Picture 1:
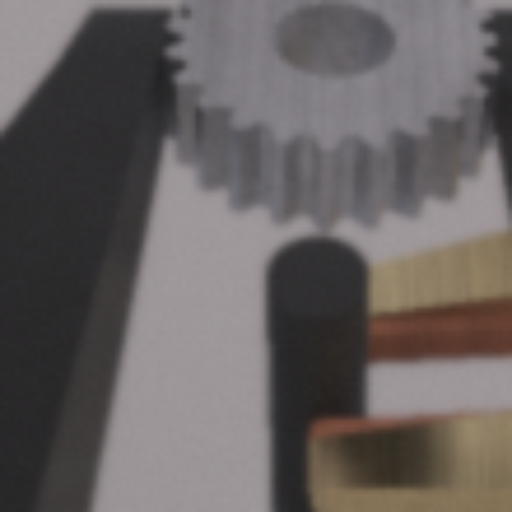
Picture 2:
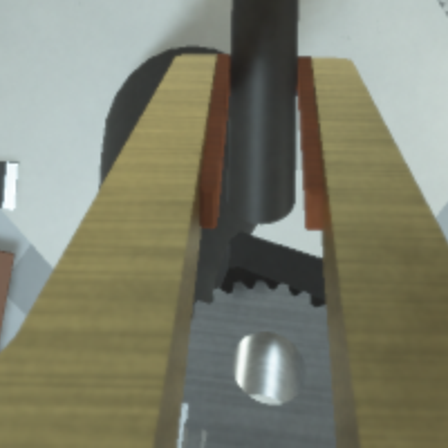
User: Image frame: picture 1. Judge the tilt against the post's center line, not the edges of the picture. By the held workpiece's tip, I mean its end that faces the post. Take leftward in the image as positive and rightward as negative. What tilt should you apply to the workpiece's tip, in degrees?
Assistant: -2°
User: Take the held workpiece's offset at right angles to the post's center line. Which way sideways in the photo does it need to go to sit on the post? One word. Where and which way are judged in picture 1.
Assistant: left
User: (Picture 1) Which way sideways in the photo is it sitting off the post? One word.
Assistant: right
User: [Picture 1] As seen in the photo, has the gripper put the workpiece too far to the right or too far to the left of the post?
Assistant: It has put it too far to the right.
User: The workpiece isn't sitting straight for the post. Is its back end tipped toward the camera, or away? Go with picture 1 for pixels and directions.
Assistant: Away
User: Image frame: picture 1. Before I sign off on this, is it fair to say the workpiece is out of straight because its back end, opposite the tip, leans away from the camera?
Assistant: Yes
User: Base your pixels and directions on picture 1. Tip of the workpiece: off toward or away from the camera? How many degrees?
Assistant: Toward, 6°
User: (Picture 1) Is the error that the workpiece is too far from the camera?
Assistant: No
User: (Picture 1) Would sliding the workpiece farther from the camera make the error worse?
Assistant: No
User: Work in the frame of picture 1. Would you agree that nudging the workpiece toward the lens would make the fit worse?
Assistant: Yes
